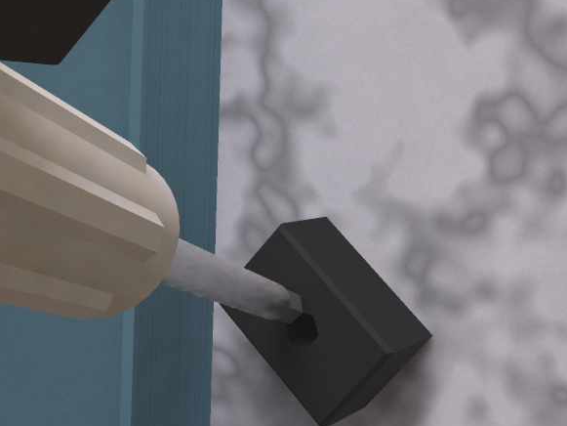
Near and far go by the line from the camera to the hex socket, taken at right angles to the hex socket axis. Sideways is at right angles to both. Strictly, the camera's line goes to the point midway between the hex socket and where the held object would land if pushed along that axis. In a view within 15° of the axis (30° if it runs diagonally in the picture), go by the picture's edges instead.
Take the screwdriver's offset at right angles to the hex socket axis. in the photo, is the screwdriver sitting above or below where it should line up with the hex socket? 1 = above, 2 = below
1
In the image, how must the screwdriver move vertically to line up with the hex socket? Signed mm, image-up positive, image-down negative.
-4.5 mm
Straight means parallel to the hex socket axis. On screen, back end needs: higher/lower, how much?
Lower, 9°
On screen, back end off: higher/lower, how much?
Higher, 9°
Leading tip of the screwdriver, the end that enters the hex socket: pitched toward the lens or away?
Away
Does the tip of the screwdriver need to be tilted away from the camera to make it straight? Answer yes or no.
no
